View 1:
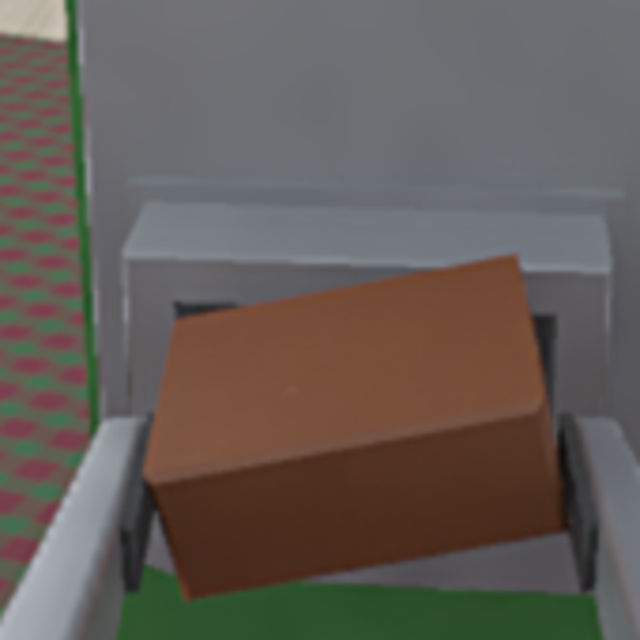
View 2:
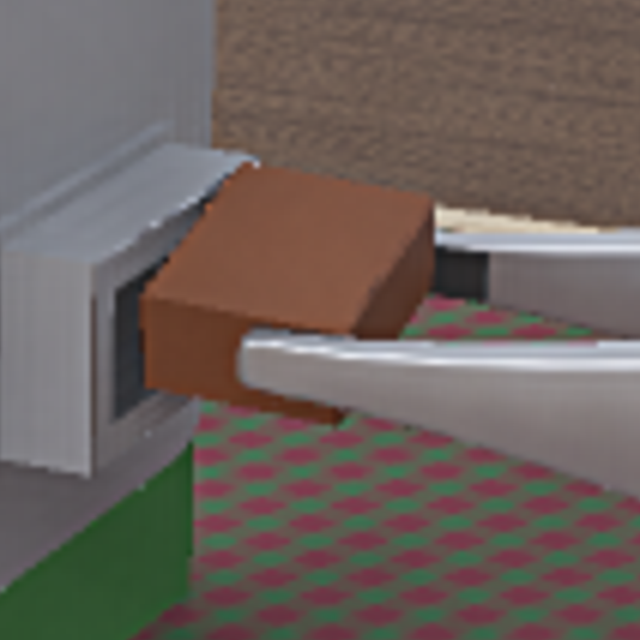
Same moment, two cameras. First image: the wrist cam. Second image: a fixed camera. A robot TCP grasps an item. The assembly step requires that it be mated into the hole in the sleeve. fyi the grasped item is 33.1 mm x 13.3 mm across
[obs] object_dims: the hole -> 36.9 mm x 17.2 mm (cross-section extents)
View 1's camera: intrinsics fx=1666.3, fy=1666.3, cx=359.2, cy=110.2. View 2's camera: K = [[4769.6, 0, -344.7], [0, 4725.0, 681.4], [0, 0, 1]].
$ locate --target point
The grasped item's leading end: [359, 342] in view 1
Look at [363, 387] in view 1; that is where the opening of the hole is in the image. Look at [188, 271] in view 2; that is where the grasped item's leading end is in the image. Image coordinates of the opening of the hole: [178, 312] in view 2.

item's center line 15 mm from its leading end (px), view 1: [359, 432]
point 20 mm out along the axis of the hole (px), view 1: [347, 500]
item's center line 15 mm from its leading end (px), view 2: [304, 294]
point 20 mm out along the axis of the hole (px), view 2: [329, 337]
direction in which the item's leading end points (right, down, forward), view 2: [-0.89, -0.22, 0.39]
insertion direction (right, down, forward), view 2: [-0.86, -0.19, 0.48]
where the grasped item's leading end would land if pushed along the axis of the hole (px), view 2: [178, 269]
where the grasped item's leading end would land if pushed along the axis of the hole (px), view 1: [360, 335]

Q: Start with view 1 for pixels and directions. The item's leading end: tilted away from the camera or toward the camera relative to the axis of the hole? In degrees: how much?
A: 3° toward

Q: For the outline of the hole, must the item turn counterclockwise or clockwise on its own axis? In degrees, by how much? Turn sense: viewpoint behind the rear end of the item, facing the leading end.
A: 13° clockwise

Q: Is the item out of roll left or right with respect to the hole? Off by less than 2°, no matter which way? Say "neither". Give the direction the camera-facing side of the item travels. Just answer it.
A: left

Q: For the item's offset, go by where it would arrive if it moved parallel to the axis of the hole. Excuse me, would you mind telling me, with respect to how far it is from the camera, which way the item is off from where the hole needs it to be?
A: Too near the camera

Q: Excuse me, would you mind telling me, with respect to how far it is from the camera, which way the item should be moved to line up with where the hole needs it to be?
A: Farther from the camera

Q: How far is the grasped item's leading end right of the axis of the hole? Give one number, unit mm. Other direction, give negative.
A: -1

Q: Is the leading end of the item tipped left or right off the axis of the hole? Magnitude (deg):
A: 5° left

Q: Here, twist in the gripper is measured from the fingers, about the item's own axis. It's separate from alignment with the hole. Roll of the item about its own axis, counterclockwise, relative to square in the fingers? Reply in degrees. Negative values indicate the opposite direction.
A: 13

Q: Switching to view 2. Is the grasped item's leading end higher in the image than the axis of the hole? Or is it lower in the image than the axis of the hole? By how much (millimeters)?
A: 5 mm higher

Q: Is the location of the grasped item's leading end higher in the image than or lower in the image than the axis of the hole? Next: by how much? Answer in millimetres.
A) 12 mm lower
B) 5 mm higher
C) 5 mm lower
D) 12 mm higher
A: B

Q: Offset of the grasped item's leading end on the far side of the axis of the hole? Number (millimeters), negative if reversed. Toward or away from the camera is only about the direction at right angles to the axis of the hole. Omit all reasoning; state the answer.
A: -2

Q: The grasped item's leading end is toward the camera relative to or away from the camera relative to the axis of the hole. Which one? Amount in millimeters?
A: 2 mm toward
